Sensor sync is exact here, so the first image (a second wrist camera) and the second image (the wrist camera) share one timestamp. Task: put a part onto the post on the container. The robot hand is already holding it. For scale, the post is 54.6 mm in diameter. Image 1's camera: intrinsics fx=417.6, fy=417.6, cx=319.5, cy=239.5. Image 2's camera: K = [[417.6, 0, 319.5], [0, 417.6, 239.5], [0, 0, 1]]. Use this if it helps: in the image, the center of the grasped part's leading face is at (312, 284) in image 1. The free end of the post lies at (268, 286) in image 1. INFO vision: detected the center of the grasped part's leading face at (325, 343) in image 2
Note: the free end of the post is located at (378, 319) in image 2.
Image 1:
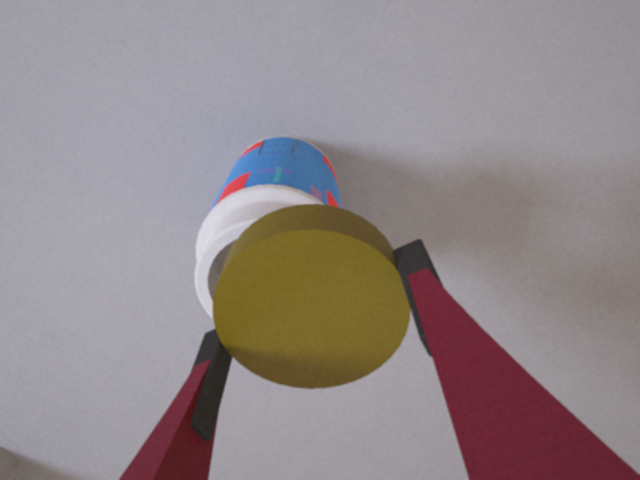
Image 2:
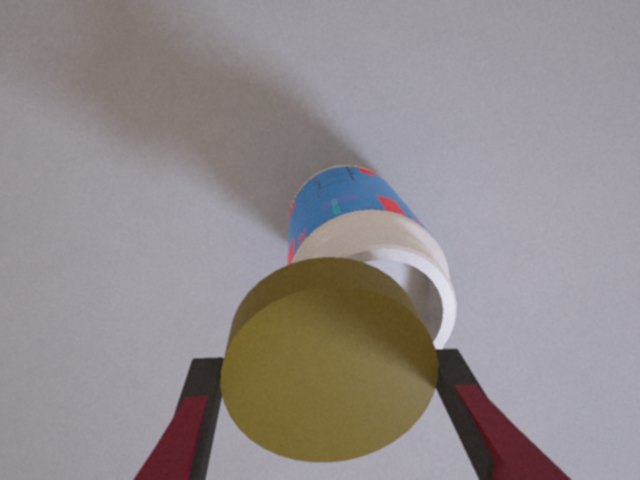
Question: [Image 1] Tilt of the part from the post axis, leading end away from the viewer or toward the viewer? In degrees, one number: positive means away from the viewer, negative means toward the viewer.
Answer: -1

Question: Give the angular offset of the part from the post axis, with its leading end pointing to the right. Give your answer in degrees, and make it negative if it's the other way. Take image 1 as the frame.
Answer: 1

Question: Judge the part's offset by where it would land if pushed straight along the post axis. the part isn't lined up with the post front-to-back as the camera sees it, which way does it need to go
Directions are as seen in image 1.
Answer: back, away from the camera

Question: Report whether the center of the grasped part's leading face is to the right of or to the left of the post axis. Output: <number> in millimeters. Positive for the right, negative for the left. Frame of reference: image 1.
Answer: 15

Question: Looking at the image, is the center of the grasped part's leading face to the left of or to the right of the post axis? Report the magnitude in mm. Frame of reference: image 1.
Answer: 15 mm right

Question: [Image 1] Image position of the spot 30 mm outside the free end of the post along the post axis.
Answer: (259, 341)

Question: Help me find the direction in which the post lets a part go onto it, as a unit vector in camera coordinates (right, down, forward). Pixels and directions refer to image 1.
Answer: [-0.02, -0.46, 0.89]

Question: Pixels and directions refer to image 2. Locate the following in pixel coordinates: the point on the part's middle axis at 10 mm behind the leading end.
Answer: (328, 364)

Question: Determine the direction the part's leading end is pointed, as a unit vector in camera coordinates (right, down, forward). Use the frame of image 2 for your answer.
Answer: [-0.07, -0.37, 0.93]

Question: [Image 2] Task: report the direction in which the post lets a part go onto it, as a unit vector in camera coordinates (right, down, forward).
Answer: [-0.05, -0.37, 0.93]

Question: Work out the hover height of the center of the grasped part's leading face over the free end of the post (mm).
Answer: 12

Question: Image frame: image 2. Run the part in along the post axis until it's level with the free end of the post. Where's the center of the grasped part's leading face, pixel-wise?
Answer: (323, 321)

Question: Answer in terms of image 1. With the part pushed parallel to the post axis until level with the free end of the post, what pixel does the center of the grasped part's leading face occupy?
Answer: (312, 265)
